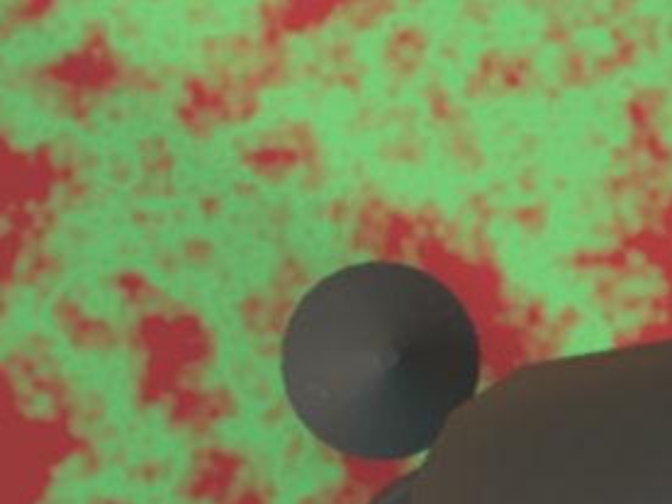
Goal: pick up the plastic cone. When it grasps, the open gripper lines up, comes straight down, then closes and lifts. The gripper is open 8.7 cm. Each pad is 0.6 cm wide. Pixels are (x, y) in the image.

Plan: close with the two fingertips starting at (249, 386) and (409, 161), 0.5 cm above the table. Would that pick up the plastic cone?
No
